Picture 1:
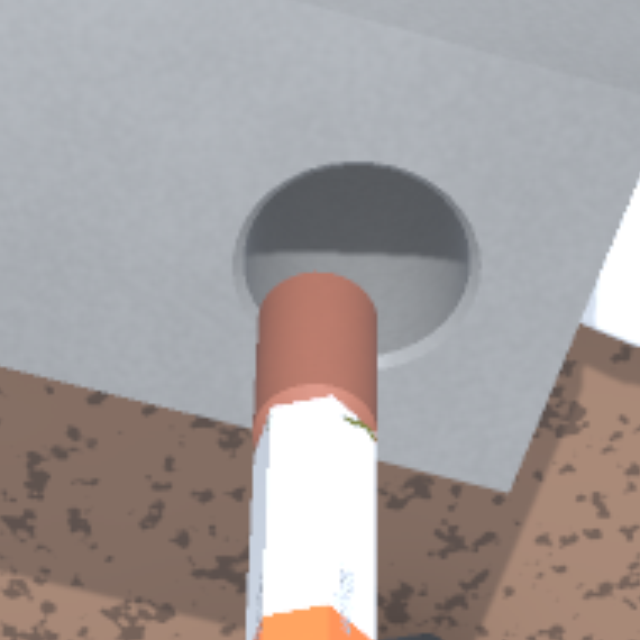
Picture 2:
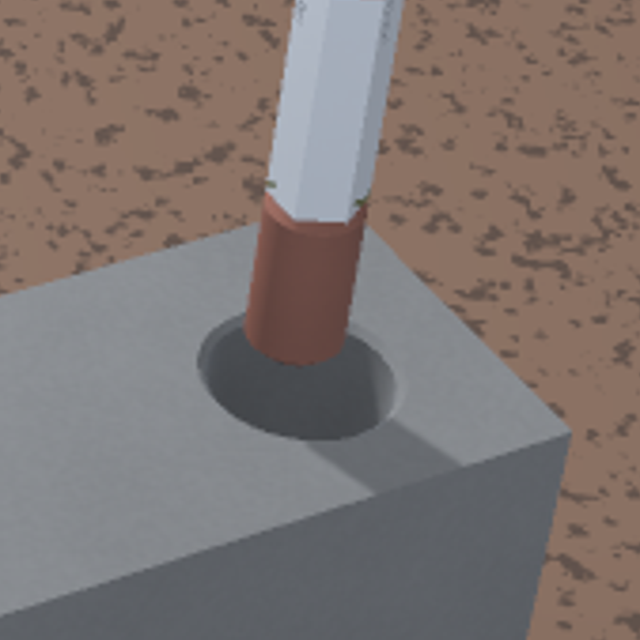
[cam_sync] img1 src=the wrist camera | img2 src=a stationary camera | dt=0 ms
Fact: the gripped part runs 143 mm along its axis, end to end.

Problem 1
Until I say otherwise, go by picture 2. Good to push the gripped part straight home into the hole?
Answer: Yes. It's lined up and straight, so guide it straight in.
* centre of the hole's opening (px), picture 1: x=356, y=268
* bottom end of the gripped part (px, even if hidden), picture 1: x=318, y=313
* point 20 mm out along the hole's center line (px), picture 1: x=354, y=450
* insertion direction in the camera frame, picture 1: [0.02, -0.66, 0.75]
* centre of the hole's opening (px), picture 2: x=301, y=372
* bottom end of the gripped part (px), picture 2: x=292, y=342
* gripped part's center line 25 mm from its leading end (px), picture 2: x=336, y=78
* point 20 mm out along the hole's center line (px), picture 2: x=336, y=167
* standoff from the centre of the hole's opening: 5 mm
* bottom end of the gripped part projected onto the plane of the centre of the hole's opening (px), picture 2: x=285, y=388
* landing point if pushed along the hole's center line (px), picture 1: x=319, y=273
